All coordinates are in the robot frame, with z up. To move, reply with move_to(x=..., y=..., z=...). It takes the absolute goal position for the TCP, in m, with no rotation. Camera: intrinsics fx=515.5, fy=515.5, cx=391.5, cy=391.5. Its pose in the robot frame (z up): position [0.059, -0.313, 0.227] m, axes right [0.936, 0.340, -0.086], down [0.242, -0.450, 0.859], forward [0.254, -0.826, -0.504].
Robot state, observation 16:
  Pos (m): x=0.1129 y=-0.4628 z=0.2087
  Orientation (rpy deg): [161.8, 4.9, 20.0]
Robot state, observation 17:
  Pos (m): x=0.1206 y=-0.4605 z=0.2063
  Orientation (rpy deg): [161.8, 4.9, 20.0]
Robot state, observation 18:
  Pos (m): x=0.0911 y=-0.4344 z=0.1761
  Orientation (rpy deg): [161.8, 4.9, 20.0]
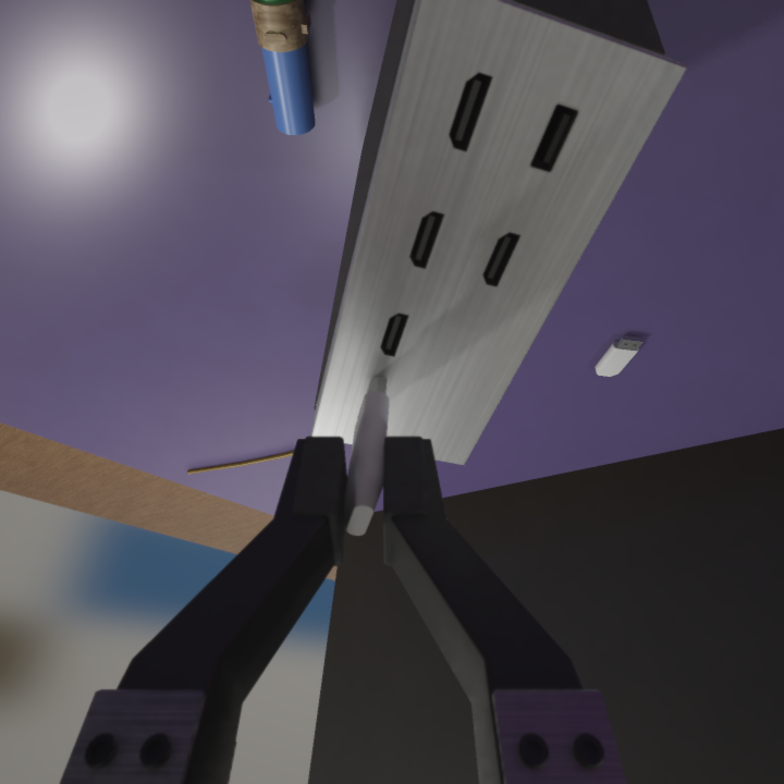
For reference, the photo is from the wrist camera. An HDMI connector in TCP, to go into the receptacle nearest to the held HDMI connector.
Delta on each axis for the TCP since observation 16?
x=-0.0218 y=0.0284 z=-0.0326
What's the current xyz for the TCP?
x=0.0911 y=-0.4344 z=0.1761
